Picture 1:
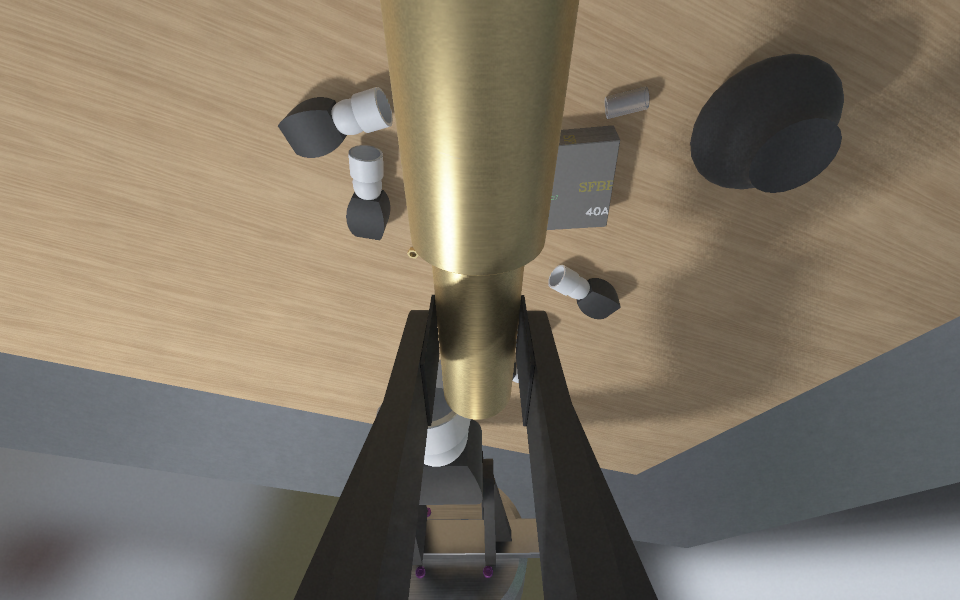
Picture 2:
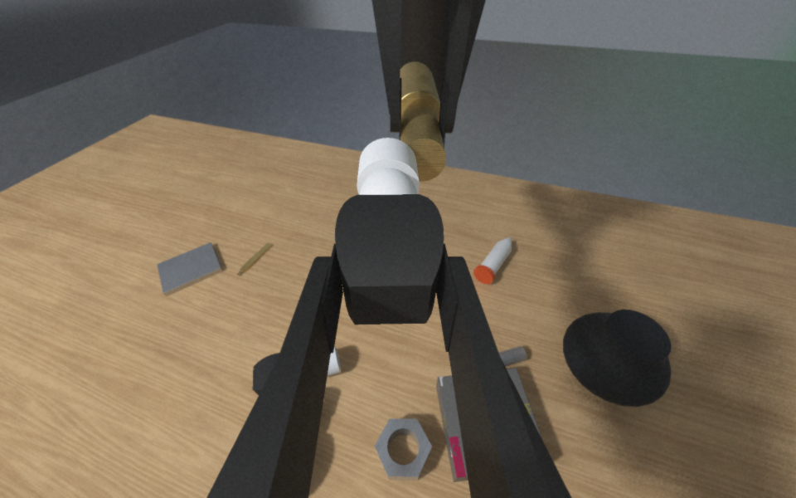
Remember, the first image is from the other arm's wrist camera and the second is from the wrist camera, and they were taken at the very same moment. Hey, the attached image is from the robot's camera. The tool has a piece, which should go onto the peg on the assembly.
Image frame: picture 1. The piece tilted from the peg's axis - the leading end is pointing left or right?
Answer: Left
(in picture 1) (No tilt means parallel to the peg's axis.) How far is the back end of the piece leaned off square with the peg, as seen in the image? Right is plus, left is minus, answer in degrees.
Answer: 3°
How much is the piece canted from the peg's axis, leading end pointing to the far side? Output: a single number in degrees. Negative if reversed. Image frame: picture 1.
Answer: -3
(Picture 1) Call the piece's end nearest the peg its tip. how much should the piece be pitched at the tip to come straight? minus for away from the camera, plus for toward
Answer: -3°
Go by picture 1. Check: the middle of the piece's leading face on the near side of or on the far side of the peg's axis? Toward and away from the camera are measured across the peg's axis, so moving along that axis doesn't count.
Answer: Far side
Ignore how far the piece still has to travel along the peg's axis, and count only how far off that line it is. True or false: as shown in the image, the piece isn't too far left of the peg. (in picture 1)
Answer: False
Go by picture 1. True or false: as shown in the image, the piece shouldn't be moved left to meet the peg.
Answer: True
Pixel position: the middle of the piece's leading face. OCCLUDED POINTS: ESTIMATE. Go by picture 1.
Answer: (427, 390)
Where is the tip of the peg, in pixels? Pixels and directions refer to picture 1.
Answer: (477, 389)
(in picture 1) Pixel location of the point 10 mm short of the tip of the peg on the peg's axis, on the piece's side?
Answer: (477, 408)
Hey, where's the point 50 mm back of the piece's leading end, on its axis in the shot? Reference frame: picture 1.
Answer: (443, 458)
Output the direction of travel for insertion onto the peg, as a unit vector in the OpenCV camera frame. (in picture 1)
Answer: [0.01, -0.75, -0.66]
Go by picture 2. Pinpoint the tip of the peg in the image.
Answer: (423, 160)
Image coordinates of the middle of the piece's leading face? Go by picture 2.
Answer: (388, 164)
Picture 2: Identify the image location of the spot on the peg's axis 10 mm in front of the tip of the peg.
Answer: (424, 171)
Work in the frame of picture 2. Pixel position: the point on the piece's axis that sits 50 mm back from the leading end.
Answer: (389, 243)
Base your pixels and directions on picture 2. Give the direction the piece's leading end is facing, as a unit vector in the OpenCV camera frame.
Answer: [-0.03, -0.71, 0.71]
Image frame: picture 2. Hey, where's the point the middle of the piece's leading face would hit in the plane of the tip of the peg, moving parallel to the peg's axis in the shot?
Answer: (388, 162)
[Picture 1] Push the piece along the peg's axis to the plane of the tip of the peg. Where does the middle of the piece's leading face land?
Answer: (426, 386)
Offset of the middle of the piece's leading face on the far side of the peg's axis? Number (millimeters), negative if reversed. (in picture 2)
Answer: 0.2
